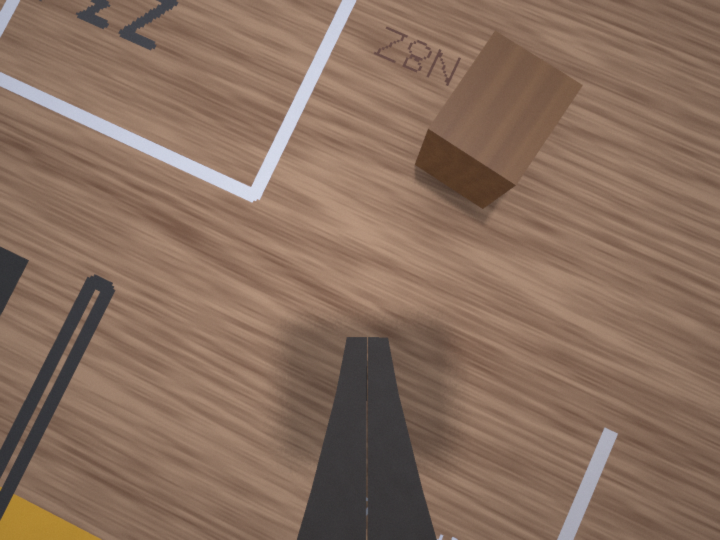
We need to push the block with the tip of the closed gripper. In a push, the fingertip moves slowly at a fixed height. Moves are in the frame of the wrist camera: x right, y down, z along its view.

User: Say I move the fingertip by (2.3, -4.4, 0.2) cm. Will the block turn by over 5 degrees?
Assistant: No.

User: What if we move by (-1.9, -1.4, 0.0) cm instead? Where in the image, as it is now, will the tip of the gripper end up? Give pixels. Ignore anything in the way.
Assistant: (283, 298)

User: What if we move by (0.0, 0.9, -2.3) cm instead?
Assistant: (370, 456)

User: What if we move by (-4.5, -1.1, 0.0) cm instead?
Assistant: (165, 309)
